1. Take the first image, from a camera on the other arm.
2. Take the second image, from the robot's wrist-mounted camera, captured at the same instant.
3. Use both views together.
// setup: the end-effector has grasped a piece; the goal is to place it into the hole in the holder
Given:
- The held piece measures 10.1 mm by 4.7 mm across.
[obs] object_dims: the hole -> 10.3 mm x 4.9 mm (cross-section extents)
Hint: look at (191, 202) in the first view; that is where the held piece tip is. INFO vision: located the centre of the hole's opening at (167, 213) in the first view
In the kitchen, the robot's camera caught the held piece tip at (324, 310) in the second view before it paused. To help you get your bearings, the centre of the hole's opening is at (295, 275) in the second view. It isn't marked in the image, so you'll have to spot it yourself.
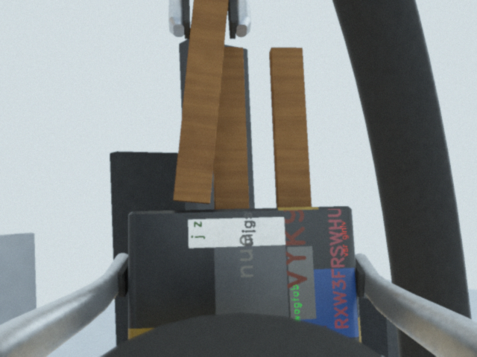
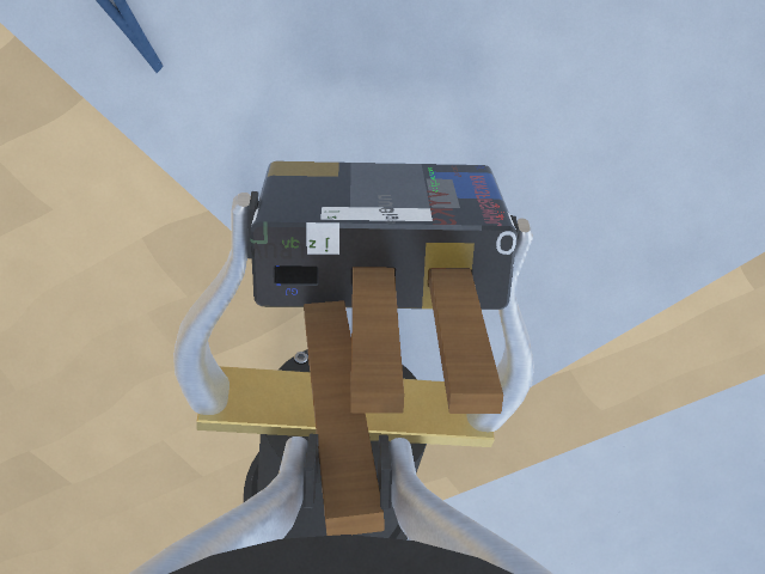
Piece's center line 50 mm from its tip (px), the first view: (207, 32)
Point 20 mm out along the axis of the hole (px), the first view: (166, 147)
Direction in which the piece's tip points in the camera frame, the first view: [-0.08, 0.99, -0.13]
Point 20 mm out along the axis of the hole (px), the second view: (289, 318)
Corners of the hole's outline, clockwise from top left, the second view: (274, 266), (317, 267), (317, 284), (275, 284)
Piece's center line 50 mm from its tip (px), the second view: (344, 449)
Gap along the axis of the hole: 2.2 mm
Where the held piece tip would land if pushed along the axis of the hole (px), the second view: (324, 305)
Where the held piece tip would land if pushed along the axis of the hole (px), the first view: (191, 209)
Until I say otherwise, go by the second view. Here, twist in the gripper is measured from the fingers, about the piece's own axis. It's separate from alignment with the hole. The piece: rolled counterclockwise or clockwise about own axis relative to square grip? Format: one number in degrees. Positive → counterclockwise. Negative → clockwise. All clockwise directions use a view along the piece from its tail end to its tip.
3
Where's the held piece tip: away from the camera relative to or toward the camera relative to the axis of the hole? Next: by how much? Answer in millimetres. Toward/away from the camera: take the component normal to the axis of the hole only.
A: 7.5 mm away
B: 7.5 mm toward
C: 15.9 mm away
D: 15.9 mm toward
A
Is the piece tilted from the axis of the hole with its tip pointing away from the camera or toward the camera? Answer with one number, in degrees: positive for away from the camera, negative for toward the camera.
-2
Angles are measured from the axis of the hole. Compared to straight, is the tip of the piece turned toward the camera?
Yes
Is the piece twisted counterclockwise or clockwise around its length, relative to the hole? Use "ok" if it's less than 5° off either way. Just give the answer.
ok
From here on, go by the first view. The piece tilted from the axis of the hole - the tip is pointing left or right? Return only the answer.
Left
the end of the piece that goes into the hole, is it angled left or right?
left
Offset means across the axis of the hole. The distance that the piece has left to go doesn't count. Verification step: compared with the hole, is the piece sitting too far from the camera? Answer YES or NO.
NO
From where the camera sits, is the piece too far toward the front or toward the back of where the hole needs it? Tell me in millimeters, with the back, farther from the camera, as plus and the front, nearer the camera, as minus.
-8.5 mm
